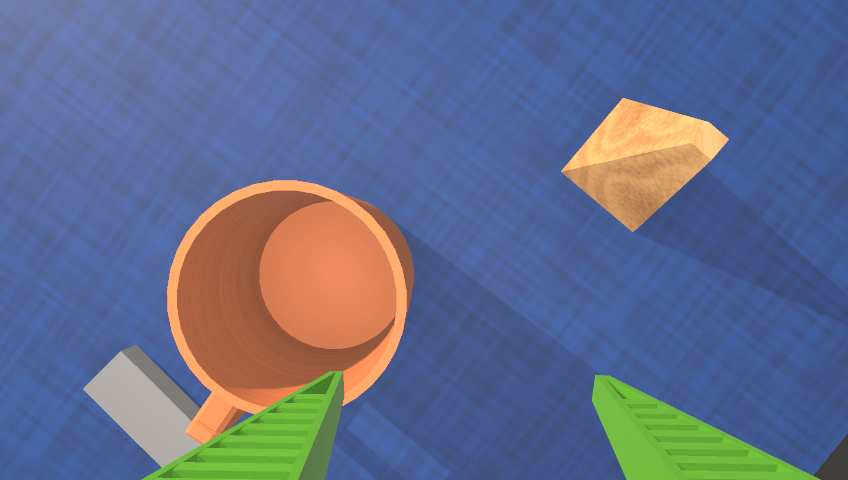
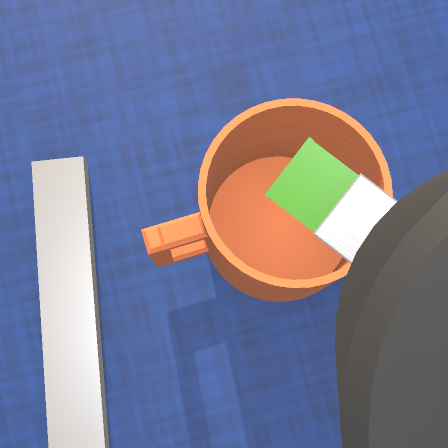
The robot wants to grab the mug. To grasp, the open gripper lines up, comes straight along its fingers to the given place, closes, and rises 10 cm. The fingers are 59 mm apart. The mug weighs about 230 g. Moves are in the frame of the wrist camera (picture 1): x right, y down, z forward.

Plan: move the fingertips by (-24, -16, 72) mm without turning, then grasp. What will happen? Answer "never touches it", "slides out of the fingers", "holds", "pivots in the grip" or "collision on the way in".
holds

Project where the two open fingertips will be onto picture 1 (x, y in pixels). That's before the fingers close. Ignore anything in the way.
(315, 286) and (464, 288)
